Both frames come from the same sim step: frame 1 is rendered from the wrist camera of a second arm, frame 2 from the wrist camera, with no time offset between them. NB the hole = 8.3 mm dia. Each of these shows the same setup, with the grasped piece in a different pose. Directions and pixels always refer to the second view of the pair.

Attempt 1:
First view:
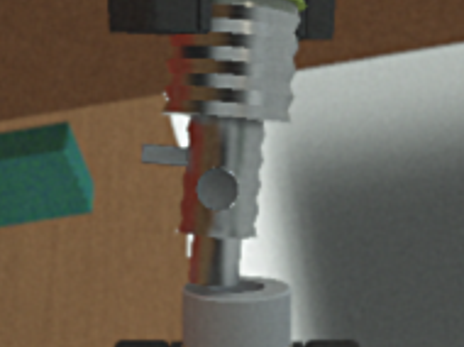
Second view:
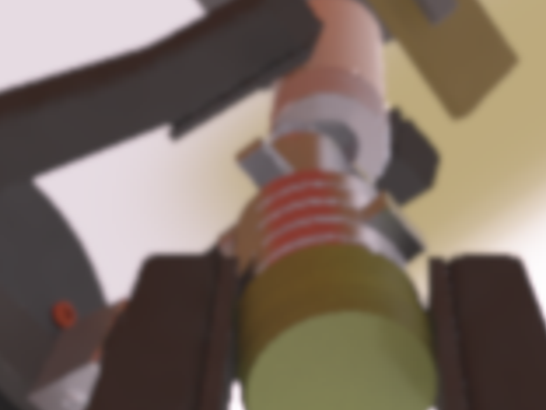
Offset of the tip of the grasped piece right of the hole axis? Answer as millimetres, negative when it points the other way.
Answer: -4.2
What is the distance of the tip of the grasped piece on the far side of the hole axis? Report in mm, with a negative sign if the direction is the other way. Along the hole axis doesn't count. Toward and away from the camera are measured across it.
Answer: -0.7

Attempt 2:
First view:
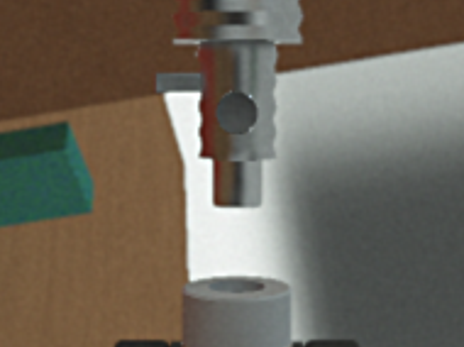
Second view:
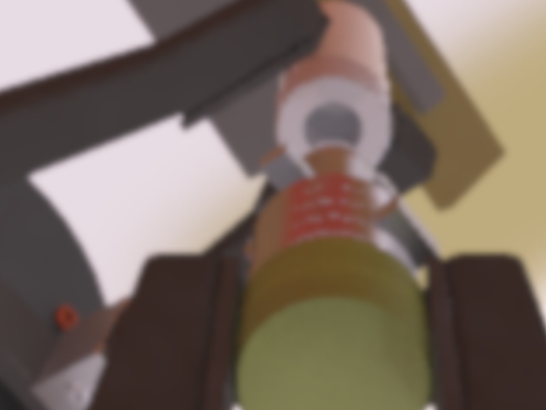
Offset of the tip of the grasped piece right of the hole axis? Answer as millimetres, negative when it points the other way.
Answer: 0.0
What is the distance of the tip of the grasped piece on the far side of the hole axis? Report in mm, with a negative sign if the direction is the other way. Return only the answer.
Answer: 0.0

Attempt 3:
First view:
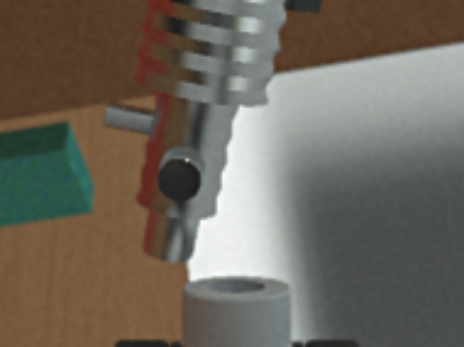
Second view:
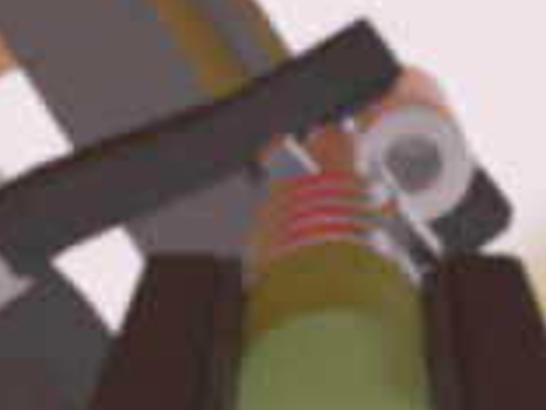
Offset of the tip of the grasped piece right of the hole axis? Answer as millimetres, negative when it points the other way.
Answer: -10.8
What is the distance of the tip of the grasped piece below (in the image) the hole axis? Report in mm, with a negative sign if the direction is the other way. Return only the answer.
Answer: -3.7

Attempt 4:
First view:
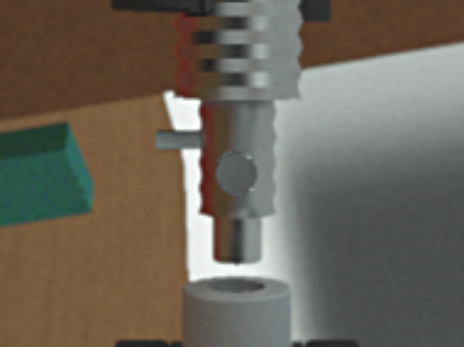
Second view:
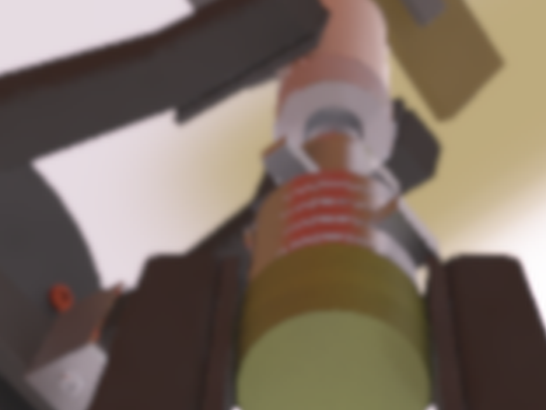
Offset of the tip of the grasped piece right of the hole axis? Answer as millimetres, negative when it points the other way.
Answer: 0.0
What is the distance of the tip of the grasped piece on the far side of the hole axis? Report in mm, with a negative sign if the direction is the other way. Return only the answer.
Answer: 0.0

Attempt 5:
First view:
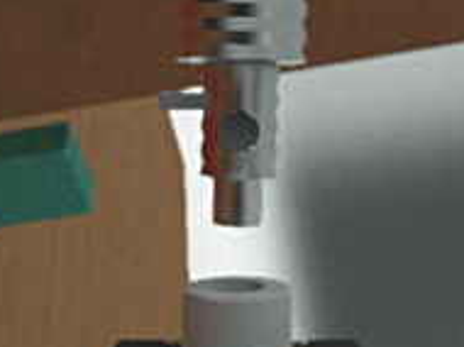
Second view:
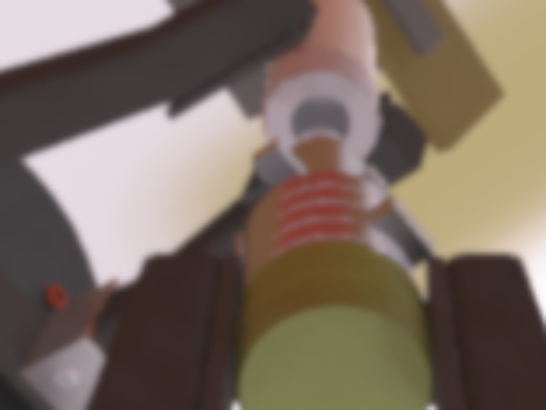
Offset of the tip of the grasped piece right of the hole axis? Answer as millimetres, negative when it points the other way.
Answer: 0.0
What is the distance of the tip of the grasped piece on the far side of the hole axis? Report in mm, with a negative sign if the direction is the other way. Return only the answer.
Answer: 0.0

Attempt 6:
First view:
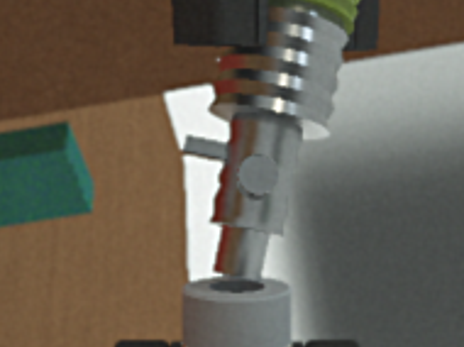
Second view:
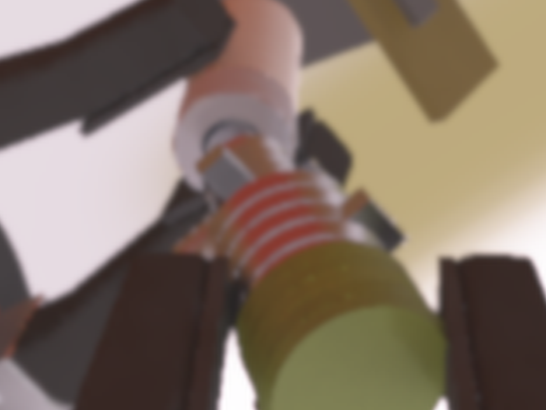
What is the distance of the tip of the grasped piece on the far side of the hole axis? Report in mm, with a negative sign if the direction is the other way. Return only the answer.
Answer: -0.2
